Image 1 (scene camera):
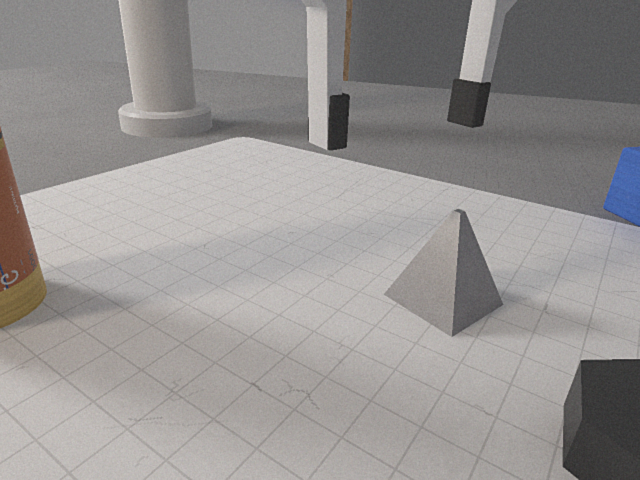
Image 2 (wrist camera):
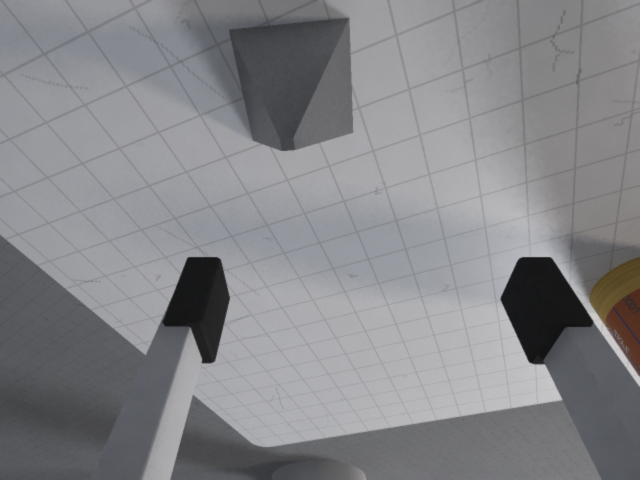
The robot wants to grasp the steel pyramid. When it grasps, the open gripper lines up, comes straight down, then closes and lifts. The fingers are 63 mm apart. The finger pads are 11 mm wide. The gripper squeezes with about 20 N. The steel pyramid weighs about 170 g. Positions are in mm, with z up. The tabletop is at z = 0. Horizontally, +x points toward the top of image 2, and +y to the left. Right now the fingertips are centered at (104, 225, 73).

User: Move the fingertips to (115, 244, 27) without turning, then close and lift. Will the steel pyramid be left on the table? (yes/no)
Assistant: no

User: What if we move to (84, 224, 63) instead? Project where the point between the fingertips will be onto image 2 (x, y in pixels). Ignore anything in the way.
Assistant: (360, 302)

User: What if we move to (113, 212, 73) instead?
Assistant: (434, 250)

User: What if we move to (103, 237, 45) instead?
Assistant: (314, 212)

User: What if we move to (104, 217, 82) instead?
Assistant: (409, 313)
